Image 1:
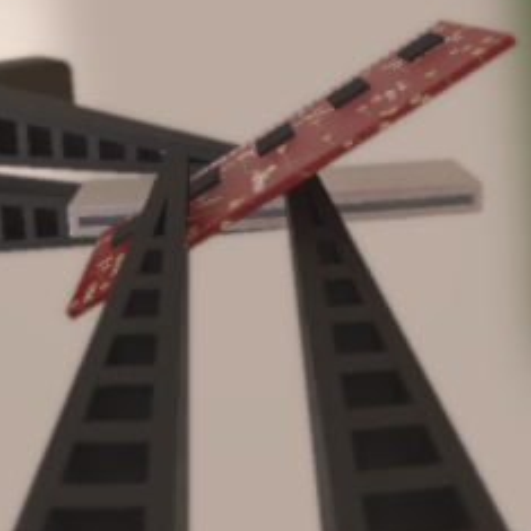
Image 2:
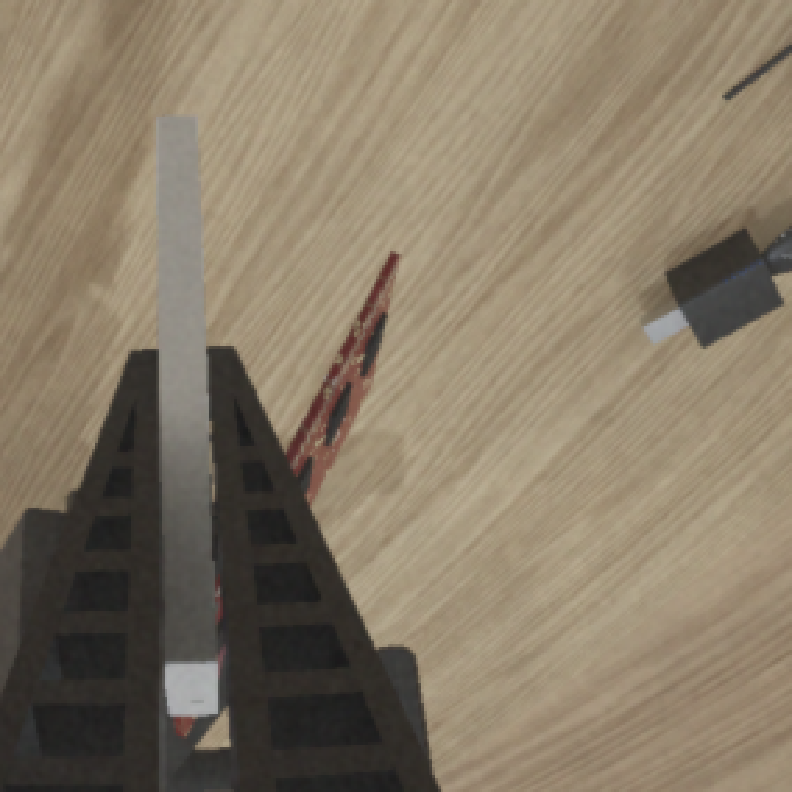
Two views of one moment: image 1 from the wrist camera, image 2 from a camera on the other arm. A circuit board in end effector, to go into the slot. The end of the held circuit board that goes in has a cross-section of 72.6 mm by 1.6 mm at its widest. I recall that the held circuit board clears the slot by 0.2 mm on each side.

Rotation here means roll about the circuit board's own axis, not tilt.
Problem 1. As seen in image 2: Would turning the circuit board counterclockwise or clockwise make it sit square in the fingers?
Counterclockwise
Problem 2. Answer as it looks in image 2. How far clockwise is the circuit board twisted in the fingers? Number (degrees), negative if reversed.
29
